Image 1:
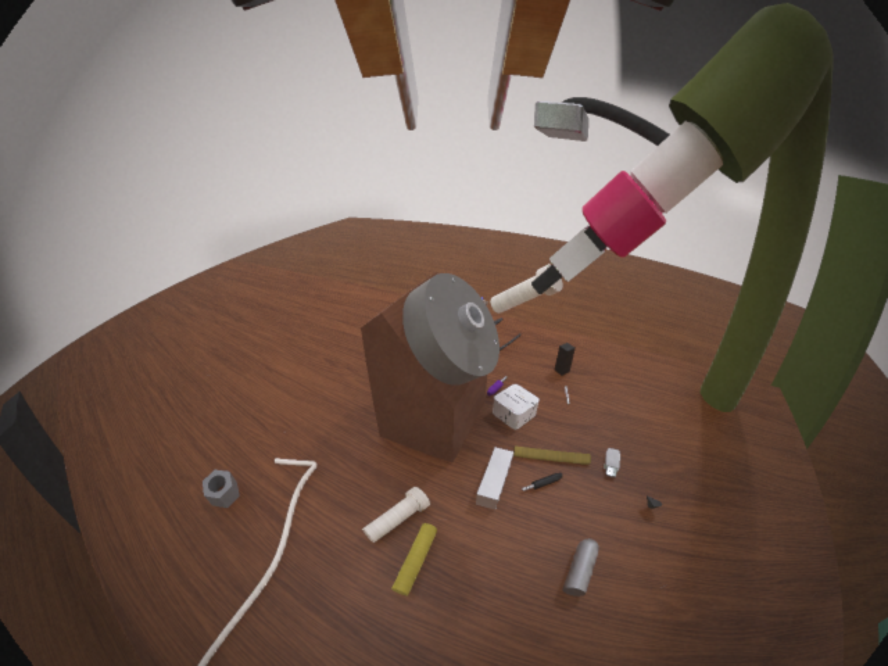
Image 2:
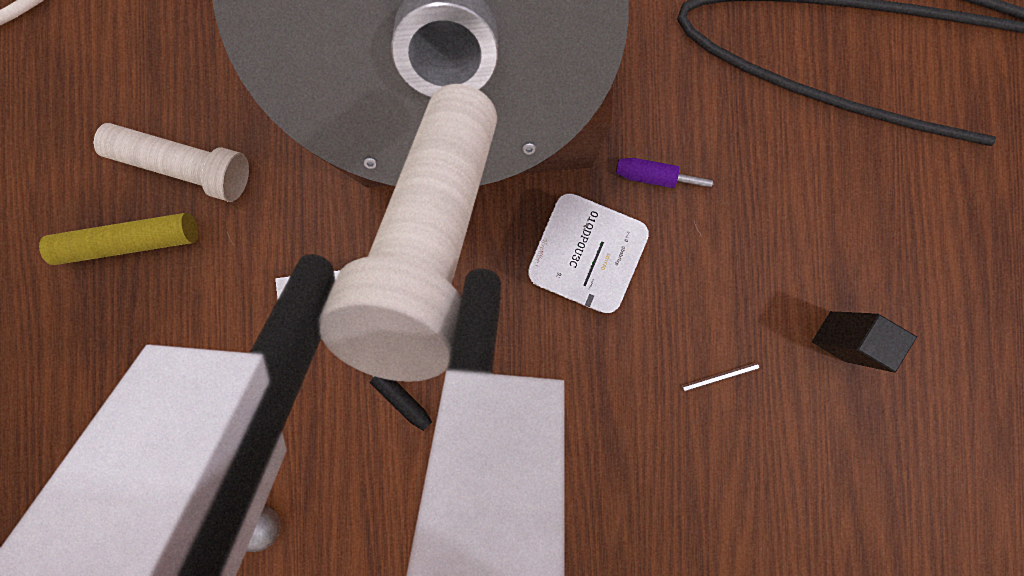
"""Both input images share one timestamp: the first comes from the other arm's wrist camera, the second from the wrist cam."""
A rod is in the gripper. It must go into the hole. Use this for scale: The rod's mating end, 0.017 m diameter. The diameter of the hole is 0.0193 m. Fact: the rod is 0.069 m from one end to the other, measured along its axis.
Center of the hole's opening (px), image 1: x=475, y=314
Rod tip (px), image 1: x=496, y=304
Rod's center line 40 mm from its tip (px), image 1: x=528, y=289
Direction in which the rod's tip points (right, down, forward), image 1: [-0.62, 0.29, 0.73]
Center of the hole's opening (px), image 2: x=445, y=54
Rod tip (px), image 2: x=462, y=114
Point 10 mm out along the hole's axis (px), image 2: x=444, y=76
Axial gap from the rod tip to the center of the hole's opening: 23 mm
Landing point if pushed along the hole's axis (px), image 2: x=463, y=61
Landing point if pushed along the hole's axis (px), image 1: x=478, y=314
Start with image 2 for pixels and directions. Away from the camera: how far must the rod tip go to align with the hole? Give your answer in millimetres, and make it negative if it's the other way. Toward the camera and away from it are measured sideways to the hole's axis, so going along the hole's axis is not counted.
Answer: -2
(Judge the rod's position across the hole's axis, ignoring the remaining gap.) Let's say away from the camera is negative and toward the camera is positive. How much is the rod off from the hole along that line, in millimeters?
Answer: -2 mm
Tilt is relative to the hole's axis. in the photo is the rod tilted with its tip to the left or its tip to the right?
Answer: right
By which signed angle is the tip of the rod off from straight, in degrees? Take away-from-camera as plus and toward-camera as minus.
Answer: -2°
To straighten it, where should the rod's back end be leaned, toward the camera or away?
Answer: It should be leaned toward the camera.
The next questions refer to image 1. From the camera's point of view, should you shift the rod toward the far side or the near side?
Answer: The near side
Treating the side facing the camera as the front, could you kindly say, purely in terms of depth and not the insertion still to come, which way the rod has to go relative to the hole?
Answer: Toward the front
